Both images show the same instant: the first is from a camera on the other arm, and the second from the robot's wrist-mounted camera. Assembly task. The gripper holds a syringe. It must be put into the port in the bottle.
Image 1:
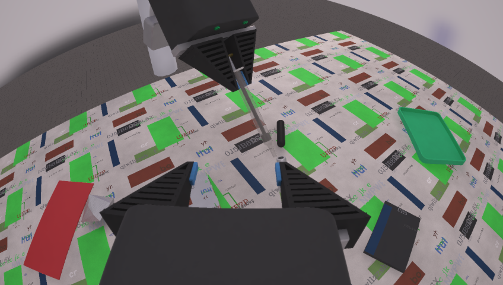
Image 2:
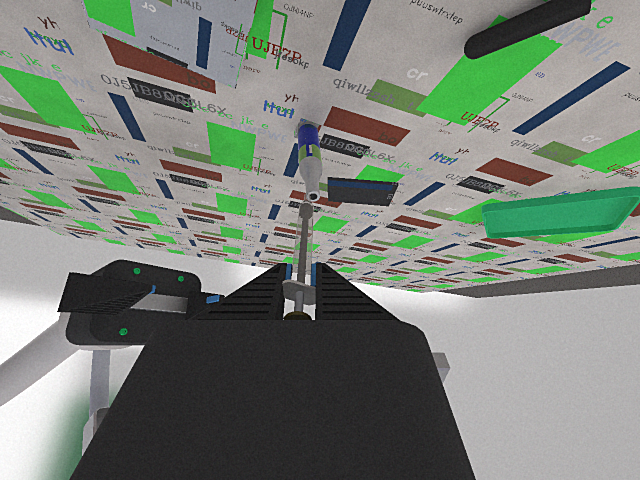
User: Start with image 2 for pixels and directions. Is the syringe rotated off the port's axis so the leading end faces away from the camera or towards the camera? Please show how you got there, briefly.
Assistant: Leading end at [307, 195]
50 mm back along its center line: [304, 239]
If it were straight, that would be at [311, 254]
The difference has a component of 13.2 px towards the camera
At about 1.23 px/mm, that's 13.2 / 1.23 = 10.7 mm
Its back end leans asin(10.7 / 50) = 12° that way, so its leading end points away from the camera
Answer: away
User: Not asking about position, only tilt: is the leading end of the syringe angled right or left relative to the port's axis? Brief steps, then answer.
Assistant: Leading end at [307, 195]
50 mm back along its center line: [304, 239]
If it were straight, that would be at [311, 254]
The difference has a component of 5.7 px left
At about 1.88 px/mm, that's 5.7 / 1.88 = 3.0 mm
Its back end leans asin(3.0 / 50) = 3° that way, so its leading end points right
Answer: right
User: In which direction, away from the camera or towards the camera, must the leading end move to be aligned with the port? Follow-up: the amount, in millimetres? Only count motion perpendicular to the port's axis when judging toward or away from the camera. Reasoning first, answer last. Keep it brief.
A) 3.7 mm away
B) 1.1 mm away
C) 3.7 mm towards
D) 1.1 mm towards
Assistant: Image 2: leading end at [307, 195], port at [313, 196]
Image 1: leading end at [275, 156], port at [280, 157]
Let g be the gap along the axis, d the offset away from image 2's camera, and s the offset to the right in image 2
s ≈ -3.8 mm
In image 2 it looks -1.0 mm out along the axis: 0.64 g + 0.77 d + 0.01 s = -1.0
In image 1 it looks 2.4 mm out along the axis: 0.91 g - 0.26 d + 0.32 s = 2.4
Solving: g = 2.9 mm, d = -3.7 mm
Answer: A
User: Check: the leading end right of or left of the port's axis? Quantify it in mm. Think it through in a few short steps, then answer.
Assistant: Leading end at [307, 195], port at [313, 196]
Gap along the axis ≈ 2.9 mm
Pushed straight in, it lands at [307, 192]
Its miss has a component of 5.6 px left
Scale that way ≈ 1.49 px/mm
Offset = 5.6 / 1.49 = 3.8 mm
Answer: left, 3.8 mm
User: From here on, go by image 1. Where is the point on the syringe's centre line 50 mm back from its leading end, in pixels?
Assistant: [252, 108]
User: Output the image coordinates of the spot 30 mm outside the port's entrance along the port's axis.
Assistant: [274, 128]
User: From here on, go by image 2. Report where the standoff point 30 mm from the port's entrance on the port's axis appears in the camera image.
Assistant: [315, 228]
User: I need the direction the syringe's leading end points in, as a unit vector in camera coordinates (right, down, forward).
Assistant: [0.00, -0.58, 0.81]
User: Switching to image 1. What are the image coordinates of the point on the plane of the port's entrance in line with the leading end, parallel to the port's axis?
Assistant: [275, 159]
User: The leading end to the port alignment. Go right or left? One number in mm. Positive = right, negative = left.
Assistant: 5.2
